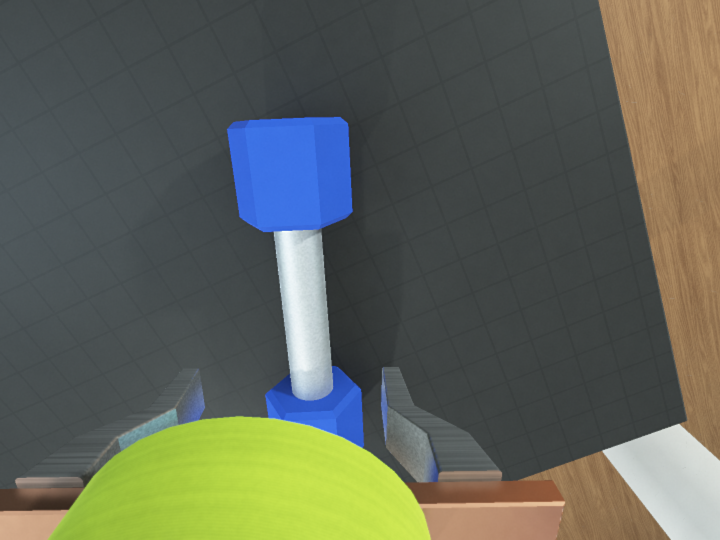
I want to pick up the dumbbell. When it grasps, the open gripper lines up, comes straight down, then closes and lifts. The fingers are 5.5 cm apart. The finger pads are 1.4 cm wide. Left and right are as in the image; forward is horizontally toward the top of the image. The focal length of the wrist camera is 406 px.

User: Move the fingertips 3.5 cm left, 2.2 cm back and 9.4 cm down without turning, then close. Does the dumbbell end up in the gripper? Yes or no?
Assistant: No
